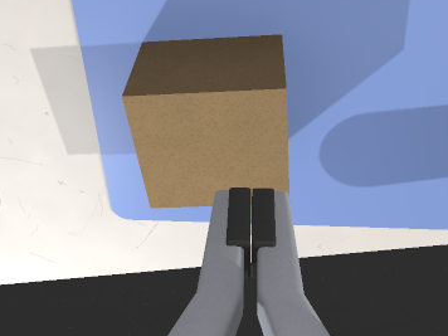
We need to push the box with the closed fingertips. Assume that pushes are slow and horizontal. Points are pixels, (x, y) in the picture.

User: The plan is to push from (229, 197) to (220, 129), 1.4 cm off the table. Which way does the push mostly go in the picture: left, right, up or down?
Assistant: up

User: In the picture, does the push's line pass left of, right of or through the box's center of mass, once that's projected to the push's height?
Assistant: Through it

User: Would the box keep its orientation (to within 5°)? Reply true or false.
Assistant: true
